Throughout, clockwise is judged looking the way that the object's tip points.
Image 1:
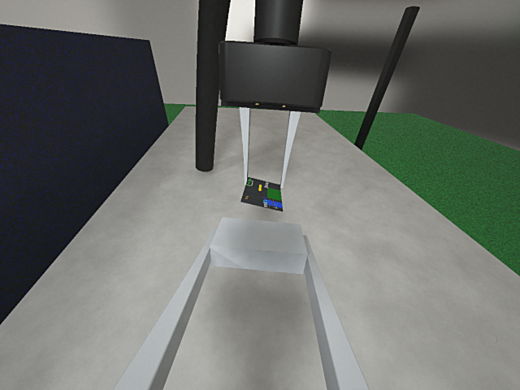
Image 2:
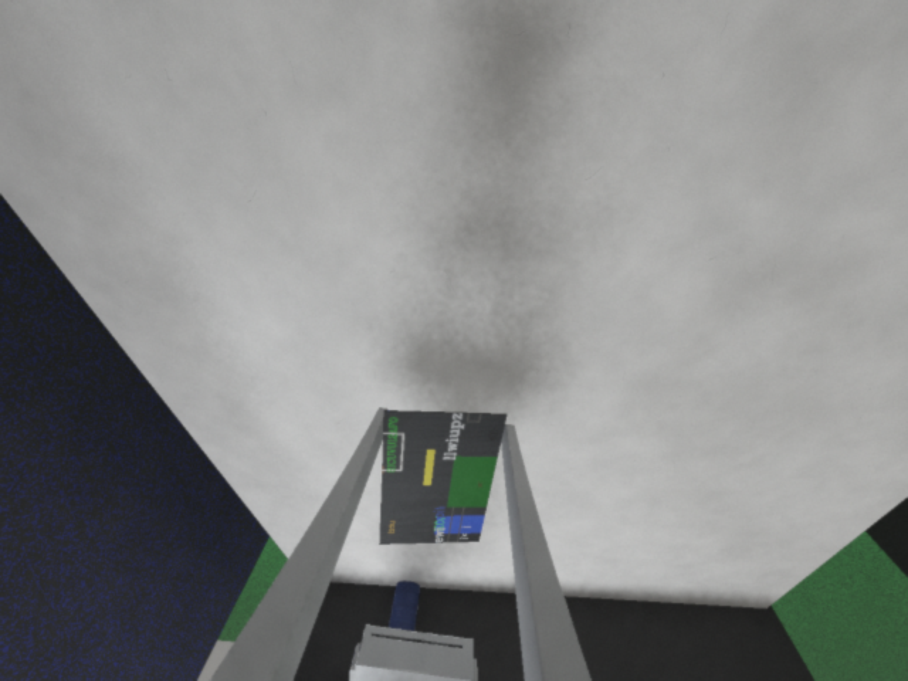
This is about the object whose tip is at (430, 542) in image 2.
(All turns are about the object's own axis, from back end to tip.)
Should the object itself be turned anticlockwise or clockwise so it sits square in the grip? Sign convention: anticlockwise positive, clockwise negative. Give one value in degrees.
-10
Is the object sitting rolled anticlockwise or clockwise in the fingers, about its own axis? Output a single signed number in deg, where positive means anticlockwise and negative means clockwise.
+10
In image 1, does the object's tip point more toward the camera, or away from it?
toward
